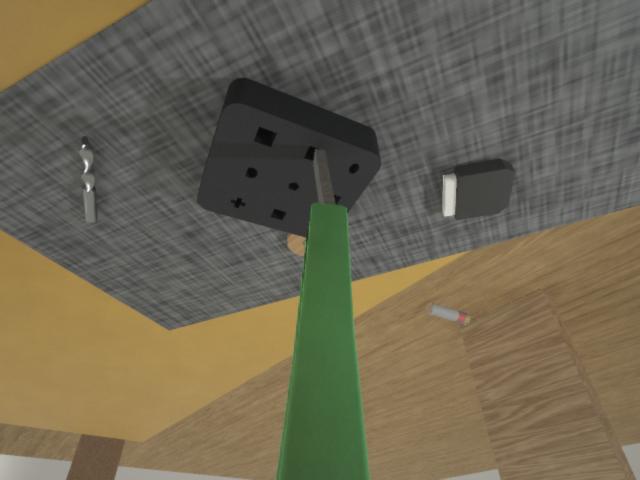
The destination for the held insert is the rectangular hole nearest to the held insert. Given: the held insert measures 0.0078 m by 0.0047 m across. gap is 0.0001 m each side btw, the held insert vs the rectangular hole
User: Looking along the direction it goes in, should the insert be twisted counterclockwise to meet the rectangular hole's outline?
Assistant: No.
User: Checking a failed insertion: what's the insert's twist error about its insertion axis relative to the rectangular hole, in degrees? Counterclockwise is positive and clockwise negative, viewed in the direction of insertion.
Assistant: 17°
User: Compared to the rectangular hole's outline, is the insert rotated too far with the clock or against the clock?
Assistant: against
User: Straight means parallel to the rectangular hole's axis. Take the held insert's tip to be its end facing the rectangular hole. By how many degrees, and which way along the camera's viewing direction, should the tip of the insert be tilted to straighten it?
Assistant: 9° toward the camera
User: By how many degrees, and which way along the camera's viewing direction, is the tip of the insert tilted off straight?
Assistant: 9° away from the camera
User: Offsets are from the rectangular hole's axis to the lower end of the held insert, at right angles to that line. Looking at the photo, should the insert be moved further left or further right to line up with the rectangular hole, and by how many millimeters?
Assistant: Further left, 3.7 mm
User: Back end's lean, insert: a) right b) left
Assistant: a
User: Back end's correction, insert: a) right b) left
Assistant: b
